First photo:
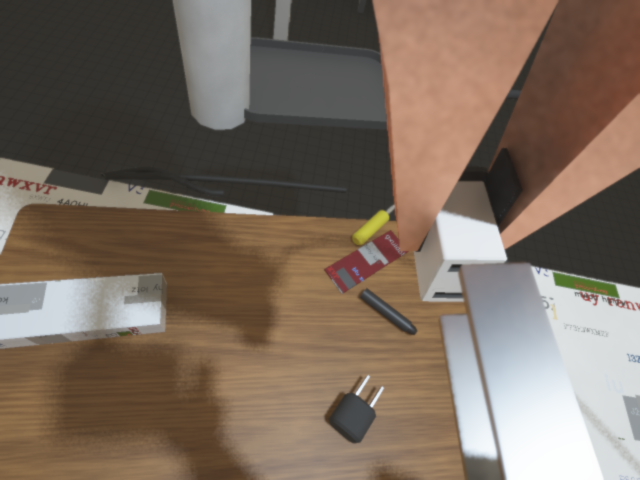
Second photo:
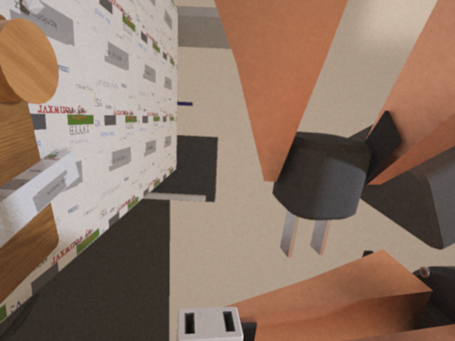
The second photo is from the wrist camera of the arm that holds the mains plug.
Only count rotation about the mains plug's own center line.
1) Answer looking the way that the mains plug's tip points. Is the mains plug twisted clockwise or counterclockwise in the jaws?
Counterclockwise
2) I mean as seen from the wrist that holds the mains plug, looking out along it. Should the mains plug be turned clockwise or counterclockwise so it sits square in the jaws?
Clockwise
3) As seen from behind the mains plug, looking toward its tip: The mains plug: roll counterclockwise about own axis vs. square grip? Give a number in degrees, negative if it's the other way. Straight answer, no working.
16
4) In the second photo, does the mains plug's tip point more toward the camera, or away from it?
Away
